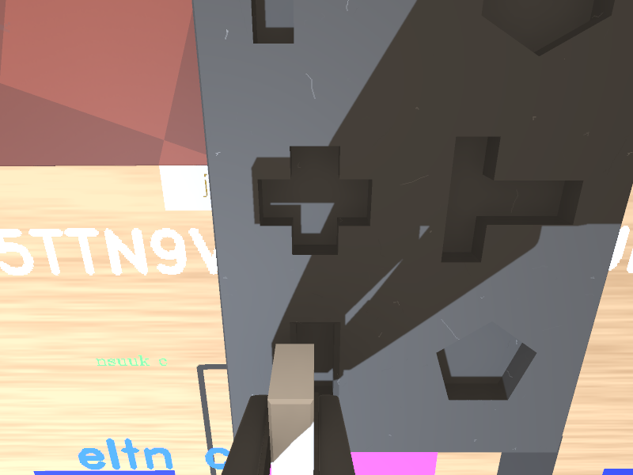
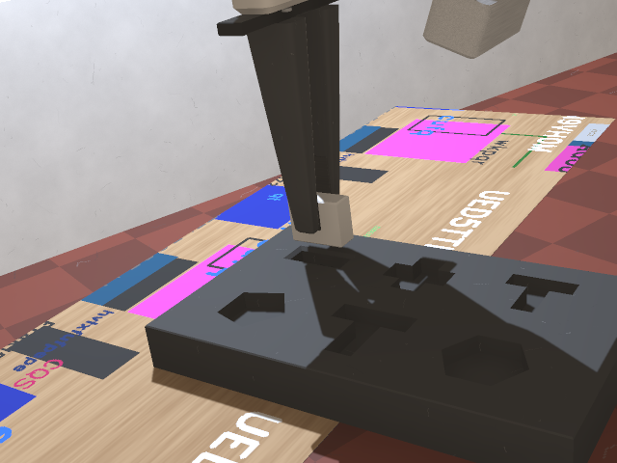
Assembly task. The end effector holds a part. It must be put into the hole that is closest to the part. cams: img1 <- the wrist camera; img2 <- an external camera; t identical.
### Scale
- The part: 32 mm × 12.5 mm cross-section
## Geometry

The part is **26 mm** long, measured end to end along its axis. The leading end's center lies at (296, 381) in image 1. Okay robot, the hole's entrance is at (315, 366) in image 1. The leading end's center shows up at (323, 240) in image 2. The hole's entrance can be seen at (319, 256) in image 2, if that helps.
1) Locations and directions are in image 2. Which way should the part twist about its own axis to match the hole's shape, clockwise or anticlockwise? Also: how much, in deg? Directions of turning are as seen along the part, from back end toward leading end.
0°

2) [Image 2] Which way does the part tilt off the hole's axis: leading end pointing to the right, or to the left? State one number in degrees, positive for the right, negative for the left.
1

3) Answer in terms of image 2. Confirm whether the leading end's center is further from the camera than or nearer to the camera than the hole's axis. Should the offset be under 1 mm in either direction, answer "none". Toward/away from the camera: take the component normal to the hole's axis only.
further

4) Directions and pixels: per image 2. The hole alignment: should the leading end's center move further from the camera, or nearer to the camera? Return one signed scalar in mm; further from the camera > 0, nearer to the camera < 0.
-5.7

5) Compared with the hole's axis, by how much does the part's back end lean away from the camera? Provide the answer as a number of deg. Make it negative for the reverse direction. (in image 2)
0
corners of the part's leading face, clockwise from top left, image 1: (278, 344), (311, 344), (311, 414), (281, 415)
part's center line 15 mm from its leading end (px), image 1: (293, 414)
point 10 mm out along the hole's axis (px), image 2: (317, 240)
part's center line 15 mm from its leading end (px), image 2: (320, 215)
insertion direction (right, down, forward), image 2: [0.12, 0.91, 0.40]
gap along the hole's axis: 7.1 mm
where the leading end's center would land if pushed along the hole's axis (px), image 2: (324, 251)
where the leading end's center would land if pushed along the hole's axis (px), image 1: (296, 367)
